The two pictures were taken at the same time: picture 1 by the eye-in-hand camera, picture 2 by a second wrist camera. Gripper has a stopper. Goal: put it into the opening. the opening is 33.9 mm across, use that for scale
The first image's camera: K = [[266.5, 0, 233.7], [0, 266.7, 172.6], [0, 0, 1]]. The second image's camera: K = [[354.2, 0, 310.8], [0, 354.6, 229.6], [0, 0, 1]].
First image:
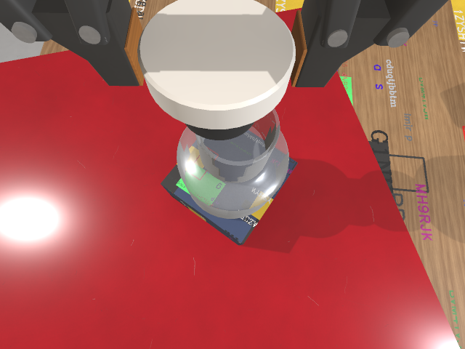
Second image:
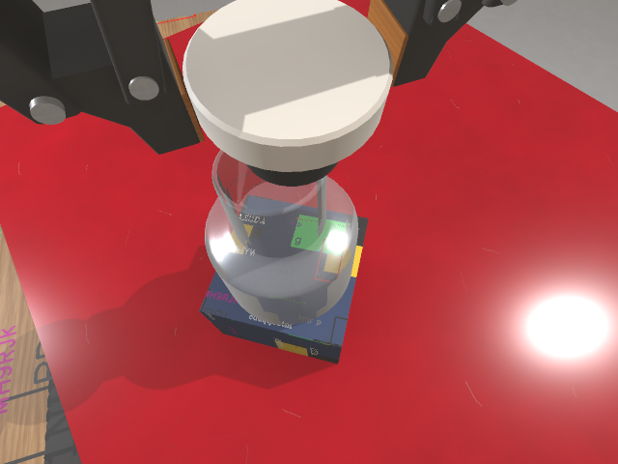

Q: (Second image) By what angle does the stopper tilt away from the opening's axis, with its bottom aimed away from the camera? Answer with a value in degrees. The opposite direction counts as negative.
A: +6.6
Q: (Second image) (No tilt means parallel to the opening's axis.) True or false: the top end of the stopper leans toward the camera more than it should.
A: True
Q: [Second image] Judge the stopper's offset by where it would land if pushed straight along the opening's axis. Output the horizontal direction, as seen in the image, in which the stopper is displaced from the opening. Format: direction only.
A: right
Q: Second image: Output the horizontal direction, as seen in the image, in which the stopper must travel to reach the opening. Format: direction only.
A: left
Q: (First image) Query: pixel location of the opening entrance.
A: (237, 124)
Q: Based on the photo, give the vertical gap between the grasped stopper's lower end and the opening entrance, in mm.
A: 11 mm
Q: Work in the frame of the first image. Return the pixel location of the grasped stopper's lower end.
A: (219, 106)
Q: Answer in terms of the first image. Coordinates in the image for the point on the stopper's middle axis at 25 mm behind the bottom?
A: (217, 56)
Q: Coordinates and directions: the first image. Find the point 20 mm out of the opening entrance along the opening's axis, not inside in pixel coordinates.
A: (240, 99)
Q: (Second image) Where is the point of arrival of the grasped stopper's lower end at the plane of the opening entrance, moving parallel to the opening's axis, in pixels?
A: (294, 164)
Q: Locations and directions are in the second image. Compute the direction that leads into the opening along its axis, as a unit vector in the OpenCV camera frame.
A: [0.03, 0.49, 0.87]
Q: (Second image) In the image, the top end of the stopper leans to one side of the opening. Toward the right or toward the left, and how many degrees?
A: Toward the right, 2.5°
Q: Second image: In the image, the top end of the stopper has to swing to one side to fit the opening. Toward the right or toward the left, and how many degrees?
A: Toward the left, 2.5°
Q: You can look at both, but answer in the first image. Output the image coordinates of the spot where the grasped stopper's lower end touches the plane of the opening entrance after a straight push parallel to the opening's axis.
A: (219, 119)
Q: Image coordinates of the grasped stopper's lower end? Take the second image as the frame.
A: (291, 141)
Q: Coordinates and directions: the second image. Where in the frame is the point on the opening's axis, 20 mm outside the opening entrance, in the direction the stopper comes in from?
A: (259, 119)
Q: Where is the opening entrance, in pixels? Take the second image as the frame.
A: (269, 166)
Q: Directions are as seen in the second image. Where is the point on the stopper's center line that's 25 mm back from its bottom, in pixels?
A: (289, 74)
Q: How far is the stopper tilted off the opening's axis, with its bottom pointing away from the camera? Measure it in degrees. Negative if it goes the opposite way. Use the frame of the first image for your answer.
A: -6.9
